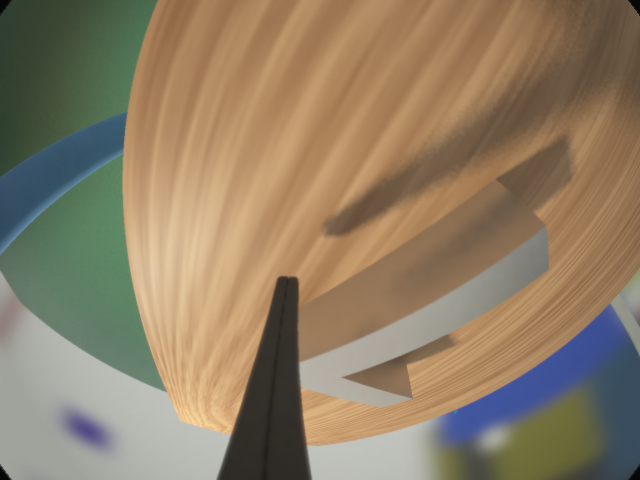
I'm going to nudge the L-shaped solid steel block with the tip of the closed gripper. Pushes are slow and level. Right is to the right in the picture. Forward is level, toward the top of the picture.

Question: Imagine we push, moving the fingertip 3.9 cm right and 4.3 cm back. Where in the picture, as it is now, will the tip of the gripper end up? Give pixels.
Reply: [372, 337]

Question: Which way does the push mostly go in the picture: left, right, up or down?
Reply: right

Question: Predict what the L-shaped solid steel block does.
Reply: It slides along with almost no turn.
